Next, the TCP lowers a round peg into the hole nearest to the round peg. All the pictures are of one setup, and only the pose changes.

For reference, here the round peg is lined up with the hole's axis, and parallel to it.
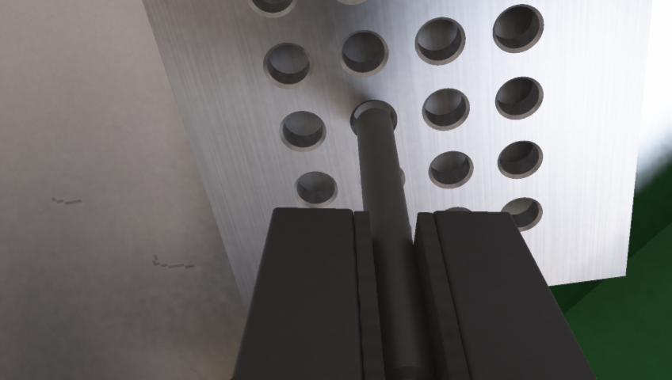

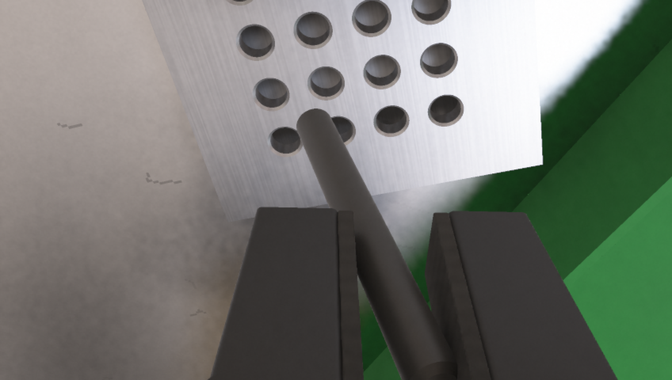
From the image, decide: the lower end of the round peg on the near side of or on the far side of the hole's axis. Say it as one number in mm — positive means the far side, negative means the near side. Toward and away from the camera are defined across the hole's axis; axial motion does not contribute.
2

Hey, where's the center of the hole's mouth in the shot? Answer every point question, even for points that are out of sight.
(313, 30)

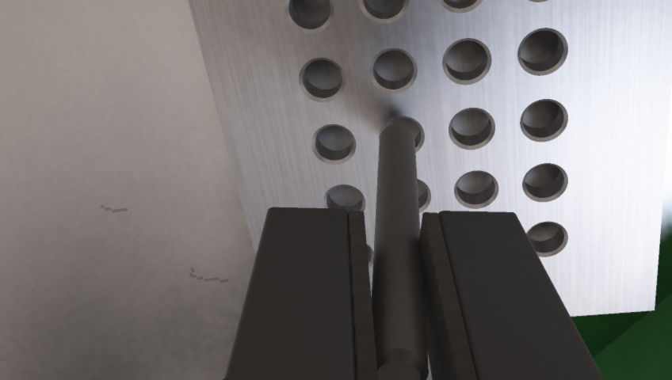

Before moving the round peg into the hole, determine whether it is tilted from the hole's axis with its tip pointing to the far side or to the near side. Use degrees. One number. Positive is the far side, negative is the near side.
0.2

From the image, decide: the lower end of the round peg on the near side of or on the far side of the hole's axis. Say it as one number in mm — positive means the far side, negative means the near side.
-1

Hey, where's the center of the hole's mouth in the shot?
(401, 137)

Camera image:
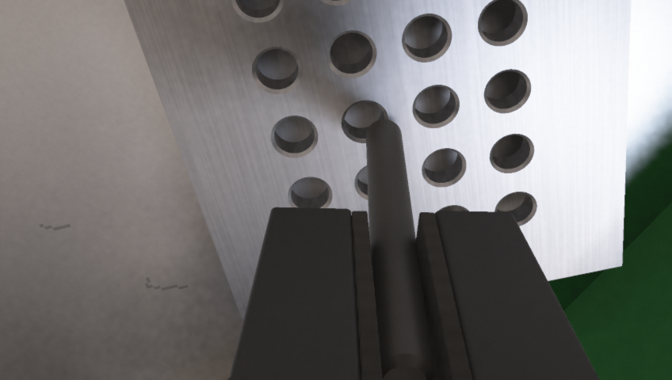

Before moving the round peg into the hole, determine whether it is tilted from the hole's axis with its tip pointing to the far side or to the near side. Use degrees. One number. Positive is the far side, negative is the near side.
2.7

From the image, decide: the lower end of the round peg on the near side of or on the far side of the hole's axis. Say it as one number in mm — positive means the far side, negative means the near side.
3

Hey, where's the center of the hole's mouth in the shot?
(365, 122)
